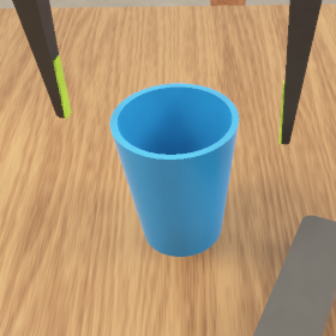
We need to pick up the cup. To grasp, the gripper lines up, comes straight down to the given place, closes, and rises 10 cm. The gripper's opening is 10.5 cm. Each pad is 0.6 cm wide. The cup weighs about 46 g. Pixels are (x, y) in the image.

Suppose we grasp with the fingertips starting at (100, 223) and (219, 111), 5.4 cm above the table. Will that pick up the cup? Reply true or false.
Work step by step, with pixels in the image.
Way in: clear.
The fingers overlap it by 2.6 cm from their tips.
Width at the pads: 6.3 cm
Once gripped, the pads press on it head-on.
Weight: about 46 g
Center of mass: (179, 179), 0.3 cm horizontally from the middle of where it's gripped
The pads can hold that.
Answer: true
